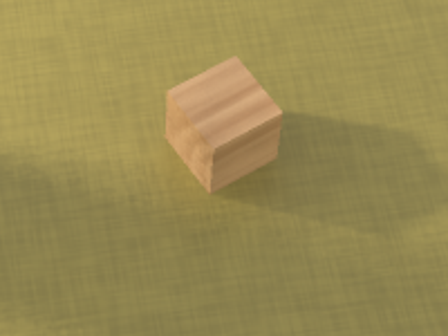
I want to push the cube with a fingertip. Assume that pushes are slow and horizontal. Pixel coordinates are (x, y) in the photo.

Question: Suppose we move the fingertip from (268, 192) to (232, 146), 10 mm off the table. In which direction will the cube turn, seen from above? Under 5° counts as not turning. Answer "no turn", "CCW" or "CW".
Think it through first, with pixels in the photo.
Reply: In the photo, it goes mostly up.
The center of mass is at (222, 125). Projected to the push's height, it's at (221, 133).
The push's line passes through the center of mass.
Pushing up, through the center of mass, slides it with almost no turn.
Answer: no turn
